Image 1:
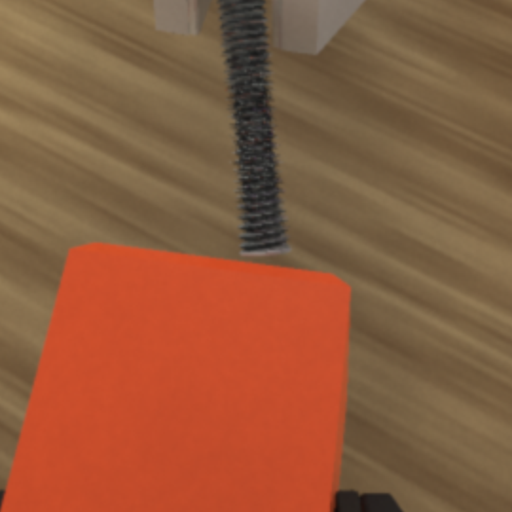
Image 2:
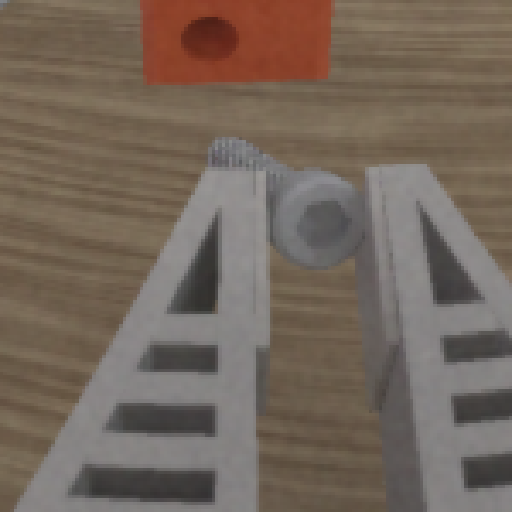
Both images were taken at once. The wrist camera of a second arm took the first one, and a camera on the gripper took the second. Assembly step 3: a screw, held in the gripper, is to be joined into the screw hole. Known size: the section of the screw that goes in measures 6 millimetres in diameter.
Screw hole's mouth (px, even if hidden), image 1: (260, 334)
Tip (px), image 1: (265, 253)
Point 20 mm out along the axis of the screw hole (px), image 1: (285, 157)
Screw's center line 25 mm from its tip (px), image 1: (244, 32)
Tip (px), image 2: (228, 157)
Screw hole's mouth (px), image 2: (209, 40)
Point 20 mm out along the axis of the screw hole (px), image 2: (217, 140)
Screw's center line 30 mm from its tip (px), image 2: (305, 212)
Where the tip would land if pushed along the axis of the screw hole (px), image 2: (222, 94)
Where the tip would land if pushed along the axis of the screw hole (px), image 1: (249, 367)
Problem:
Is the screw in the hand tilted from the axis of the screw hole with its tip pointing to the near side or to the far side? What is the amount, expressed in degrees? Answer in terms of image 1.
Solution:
Far side, 30°
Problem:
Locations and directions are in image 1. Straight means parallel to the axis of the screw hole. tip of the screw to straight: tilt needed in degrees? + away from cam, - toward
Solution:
-30°
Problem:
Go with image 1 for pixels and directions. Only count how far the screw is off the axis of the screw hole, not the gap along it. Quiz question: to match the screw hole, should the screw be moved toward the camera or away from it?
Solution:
Toward it
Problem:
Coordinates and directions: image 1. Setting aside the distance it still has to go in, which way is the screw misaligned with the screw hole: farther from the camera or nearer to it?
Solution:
Farther
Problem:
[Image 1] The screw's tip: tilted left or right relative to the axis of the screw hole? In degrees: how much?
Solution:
Right, 14°
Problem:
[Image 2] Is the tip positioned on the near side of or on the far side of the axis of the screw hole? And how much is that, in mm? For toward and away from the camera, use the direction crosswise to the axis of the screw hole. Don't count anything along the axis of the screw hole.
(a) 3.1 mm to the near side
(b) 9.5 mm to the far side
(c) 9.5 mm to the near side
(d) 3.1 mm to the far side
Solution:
b
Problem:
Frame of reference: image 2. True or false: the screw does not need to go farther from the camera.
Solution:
True
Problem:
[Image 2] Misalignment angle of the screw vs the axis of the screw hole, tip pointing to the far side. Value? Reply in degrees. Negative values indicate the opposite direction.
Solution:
31
